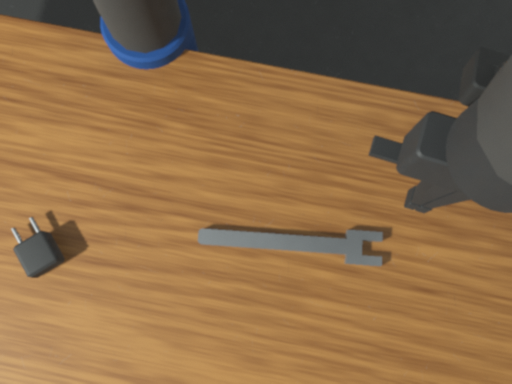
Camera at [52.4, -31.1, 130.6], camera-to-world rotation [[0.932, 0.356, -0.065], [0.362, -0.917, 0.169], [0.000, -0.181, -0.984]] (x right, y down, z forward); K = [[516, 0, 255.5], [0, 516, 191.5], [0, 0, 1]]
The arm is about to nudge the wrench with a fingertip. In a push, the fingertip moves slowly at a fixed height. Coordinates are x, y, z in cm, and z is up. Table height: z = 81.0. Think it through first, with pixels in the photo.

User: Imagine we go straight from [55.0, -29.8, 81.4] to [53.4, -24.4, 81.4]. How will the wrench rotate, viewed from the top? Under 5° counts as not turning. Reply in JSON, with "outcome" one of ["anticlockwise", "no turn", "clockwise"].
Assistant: Center of mass: [298, 243]
Path: [287, 283] to [290, 224]
Looking along the push, its line passes 0.8 cm left of the center of mass.
Pushing on the left turns it clockwise.
Answer: {"outcome": "clockwise"}
